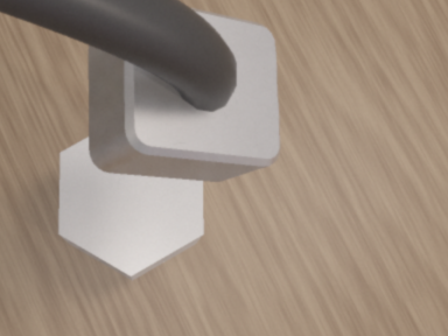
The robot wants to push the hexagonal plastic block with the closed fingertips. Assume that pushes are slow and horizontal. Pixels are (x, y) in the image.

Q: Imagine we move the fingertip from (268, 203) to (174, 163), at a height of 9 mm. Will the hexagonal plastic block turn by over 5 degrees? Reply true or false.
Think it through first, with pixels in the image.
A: In the image, it goes mostly left.
The center of mass is at (131, 201).
The push's line passes above the center of mass.
Pushing left, above the center of mass, turns it counterclockwise.
Answer: true
